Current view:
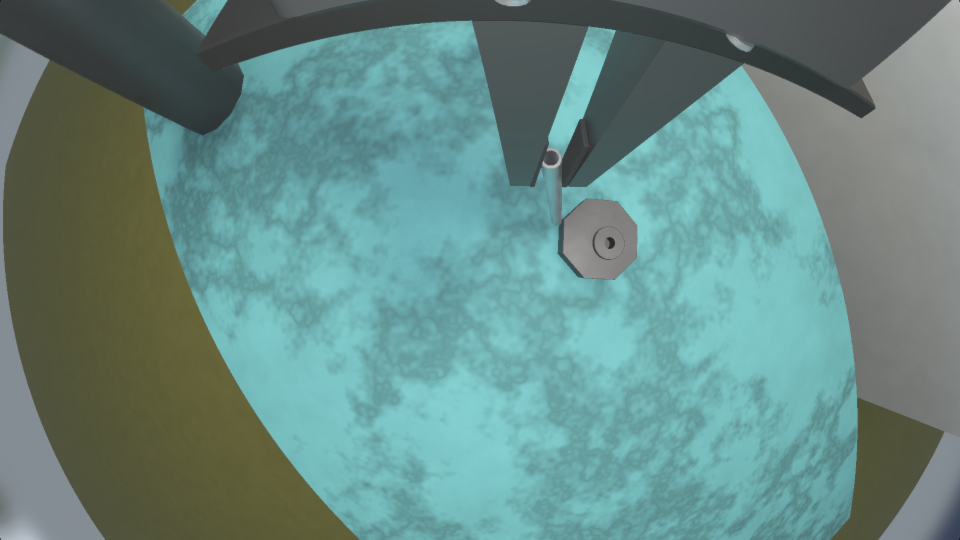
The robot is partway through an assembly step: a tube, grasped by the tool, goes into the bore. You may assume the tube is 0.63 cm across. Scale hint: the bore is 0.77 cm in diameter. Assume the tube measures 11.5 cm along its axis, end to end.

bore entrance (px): (609, 243)
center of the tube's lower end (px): (556, 221)
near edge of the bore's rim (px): (604, 244)
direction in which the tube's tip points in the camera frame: [0.23, 0.01, 0.97]
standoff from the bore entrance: 8 mm
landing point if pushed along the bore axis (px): (553, 222)
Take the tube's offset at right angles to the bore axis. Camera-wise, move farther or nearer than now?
Farther
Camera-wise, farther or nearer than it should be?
Nearer
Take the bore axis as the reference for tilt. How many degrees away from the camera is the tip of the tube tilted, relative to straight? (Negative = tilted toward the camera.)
11°
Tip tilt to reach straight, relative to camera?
11° toward the camera.
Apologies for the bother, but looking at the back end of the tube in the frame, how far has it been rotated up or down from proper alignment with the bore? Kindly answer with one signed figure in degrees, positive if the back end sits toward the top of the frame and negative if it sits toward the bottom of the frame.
+5°
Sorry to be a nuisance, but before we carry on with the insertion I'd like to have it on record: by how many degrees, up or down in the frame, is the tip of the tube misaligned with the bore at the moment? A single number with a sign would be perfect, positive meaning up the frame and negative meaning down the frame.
-5°
